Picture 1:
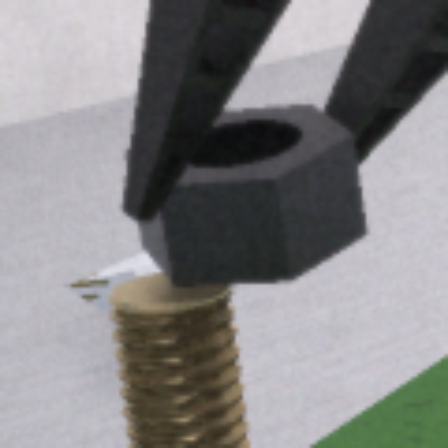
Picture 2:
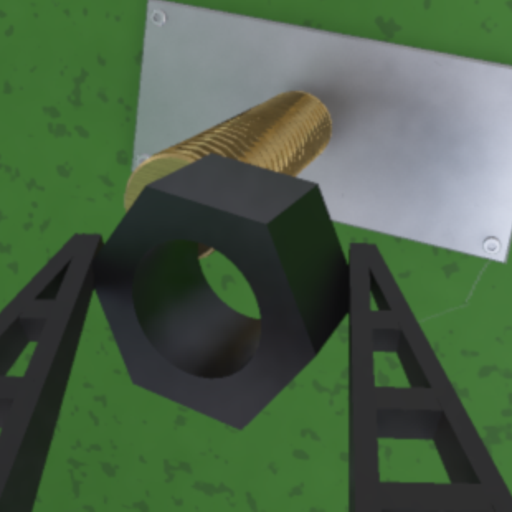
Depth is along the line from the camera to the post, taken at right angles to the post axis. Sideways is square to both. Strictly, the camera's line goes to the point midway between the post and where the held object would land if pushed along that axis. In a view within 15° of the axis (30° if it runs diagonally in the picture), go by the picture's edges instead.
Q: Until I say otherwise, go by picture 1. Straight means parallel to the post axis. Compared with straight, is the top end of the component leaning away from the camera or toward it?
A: Toward

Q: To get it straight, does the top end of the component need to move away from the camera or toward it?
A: Away

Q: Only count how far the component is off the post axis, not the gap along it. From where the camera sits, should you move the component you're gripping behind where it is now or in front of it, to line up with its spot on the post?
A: In front

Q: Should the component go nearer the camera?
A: Yes

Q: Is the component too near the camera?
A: No

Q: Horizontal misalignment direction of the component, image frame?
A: right

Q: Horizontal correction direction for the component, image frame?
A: left

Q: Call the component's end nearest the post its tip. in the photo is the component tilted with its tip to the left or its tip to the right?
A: right
